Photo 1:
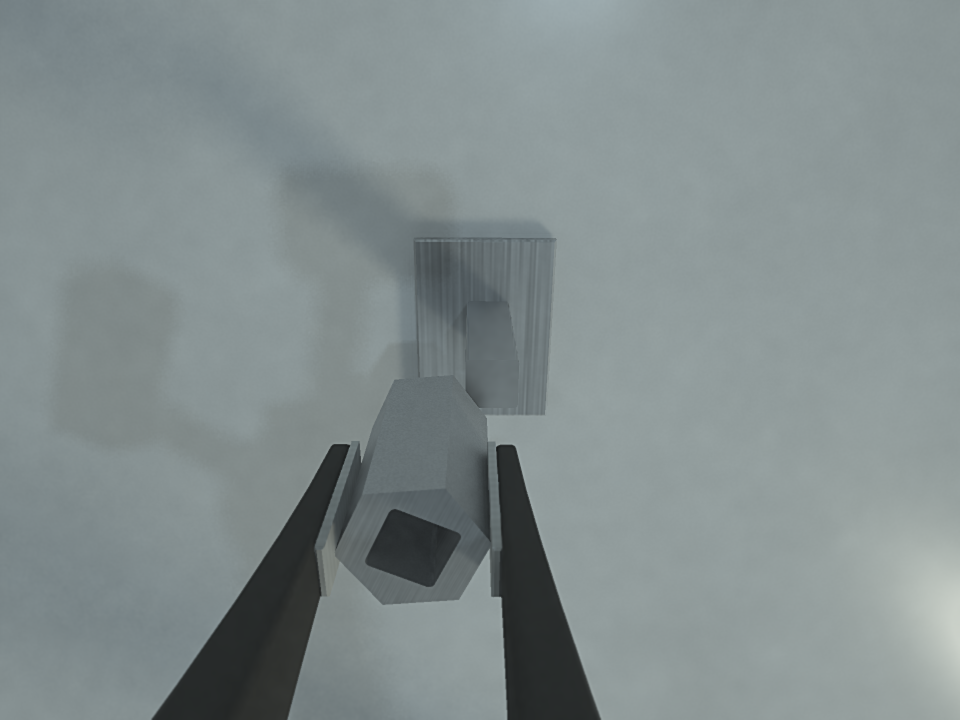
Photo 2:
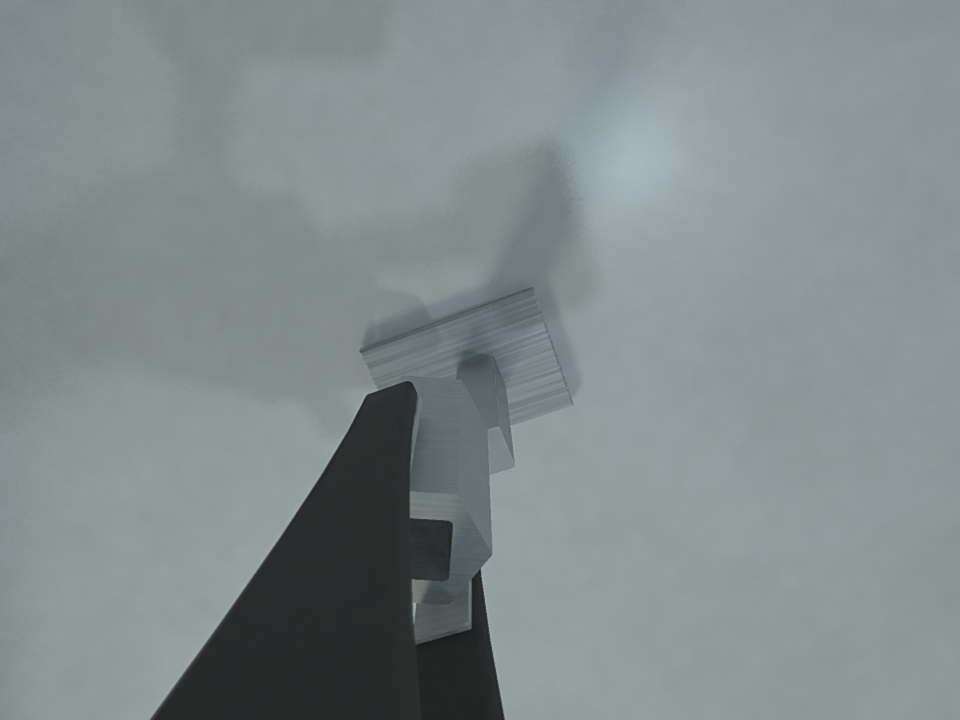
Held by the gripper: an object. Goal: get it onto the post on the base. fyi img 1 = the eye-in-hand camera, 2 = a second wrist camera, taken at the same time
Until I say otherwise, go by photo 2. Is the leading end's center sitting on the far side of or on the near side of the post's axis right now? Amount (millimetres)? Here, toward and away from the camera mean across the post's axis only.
10 mm to the near side
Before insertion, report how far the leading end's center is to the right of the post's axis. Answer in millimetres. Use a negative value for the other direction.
-14
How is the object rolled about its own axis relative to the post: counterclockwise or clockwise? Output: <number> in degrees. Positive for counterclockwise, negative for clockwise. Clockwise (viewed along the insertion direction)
-25
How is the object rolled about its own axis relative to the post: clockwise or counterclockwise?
clockwise
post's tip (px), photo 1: (491, 384)
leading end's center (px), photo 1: (429, 421)
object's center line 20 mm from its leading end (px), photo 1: (423, 467)
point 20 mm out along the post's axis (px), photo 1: (494, 424)
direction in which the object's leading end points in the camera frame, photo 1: [0.00, -0.40, 0.92]
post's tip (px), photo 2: (483, 454)
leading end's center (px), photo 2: (429, 422)
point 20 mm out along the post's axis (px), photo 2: (485, 501)
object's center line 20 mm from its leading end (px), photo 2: (423, 467)
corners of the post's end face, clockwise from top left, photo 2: (451, 441), (499, 425), (515, 466), (469, 481)
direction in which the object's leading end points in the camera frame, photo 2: [0.00, -0.40, 0.92]
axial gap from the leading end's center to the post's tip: 4 mm
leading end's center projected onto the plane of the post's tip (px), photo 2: (430, 415)
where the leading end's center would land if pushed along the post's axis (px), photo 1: (430, 415)
